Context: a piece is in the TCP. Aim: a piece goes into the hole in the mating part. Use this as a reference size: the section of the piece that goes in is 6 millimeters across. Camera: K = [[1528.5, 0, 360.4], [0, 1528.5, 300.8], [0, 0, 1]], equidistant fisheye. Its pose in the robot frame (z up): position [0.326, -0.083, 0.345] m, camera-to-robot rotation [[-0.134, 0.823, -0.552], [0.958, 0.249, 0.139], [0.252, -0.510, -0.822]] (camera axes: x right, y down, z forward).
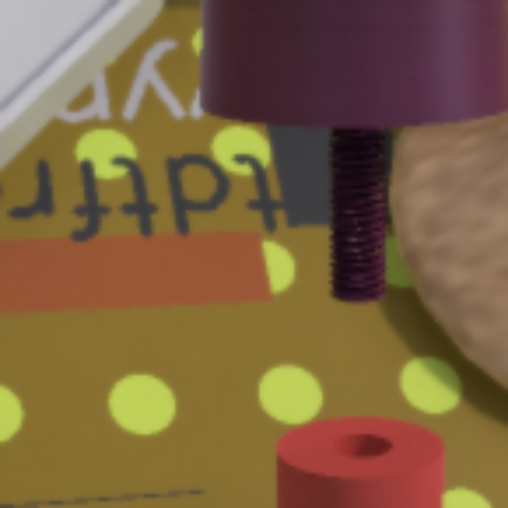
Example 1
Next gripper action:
It's lined up and straight, so slide it straight in.

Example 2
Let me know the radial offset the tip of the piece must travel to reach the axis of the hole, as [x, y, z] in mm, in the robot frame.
[0.1, 0.1, 0.1]

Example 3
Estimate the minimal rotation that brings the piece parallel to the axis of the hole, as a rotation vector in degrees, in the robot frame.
[0, 0, 0]

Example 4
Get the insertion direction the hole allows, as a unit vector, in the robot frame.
[0.64, 0.28, -0.72]

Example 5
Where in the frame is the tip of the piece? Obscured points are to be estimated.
(358, 295)

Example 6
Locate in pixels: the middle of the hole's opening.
(360, 445)

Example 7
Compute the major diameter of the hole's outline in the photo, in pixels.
64

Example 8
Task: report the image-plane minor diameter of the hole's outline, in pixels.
23

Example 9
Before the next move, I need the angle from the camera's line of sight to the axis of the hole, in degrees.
69

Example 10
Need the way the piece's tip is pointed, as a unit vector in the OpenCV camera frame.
[0.01, 0.96, 0.27]

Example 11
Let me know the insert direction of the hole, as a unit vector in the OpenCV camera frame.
[0.00, 0.96, 0.27]

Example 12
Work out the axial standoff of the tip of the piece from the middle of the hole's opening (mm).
17

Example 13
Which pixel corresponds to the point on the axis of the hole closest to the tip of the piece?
(359, 296)

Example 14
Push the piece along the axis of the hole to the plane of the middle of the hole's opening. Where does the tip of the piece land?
(358, 445)

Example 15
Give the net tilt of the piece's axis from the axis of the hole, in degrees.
0
